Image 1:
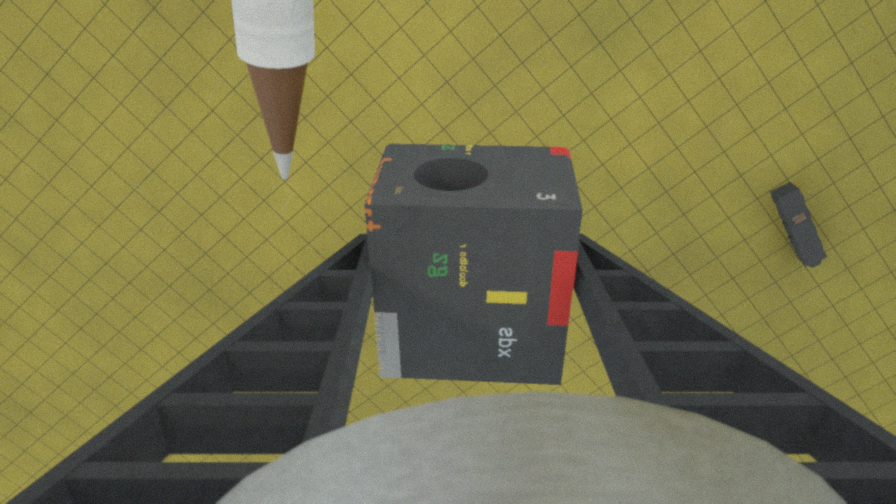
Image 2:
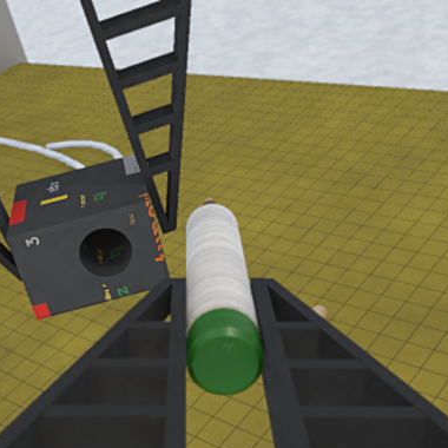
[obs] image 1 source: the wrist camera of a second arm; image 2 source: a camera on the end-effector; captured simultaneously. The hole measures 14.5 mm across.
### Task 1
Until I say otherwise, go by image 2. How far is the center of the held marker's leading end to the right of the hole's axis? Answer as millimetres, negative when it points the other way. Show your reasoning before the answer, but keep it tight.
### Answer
Leading end at (209, 200), hole at (105, 252)
Gap along the axis ≈ 2.4 mm
Pushed straight in, it lands at (207, 197)
Its miss has a component of 112.9 px right
Scale that way ≈ 3.72 px/mm
Offset = 112.9 / 3.72 = 30.3 mm
So: 30.3
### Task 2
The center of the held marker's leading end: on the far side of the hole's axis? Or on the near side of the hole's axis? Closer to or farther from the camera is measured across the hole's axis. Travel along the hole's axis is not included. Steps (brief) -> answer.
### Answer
Image 2: leading end at (209, 200), hole at (105, 252)
Image 1: leading end at (284, 177), hole at (451, 173)
Let g be the gap along the axis, d the offset away from image 2's camera, and s the offset to the right in image 2
s ≈ 30.3 mm
In image 2 it looks -11.0 mm out along the axis: 0.41 g + 0.9 d - 0.17 s = -11.0
In image 1 it looks -0.5 mm out along the axis: 0.9 g + 0.44 d + 0.02 s = -0.5
Solving: g = 2.5 mm, d = -7.6 mm
So: near side
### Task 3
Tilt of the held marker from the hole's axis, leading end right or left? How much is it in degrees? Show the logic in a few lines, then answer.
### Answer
Leading end at (209, 200)
50 mm back along its center line: (216, 270)
If it were straight, that would be at (249, 284)
The difference has a component of 29.4 px left
At about 4.92 px/mm, that's 29.4 / 4.92 = 6.0 mm
Its back end leans asin(6.0 / 50) = 7° that way, so its leading end points right
So: right, 7 degrees
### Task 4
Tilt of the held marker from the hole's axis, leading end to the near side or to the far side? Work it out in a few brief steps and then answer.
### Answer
Leading end at (209, 200)
50 mm back along its center line: (216, 270)
If it were straight, that would be at (249, 284)
The difference has a component of 21.1 px to the near side
At about 4.35 px/mm, that's 21.1 / 4.35 = 4.9 mm
Its back end leans asin(4.9 / 50) = 6° that way, so its leading end points to the far side
So: far side
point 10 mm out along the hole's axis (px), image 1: (450, 124)
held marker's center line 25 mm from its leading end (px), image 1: (276, 44)
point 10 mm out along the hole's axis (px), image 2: (107, 268)
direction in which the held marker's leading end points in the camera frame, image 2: [0.01, -0.40, 0.92]
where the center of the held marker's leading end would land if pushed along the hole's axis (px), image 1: (286, 189)
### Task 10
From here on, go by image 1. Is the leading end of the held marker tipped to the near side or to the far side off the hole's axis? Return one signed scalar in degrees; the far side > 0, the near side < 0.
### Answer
7
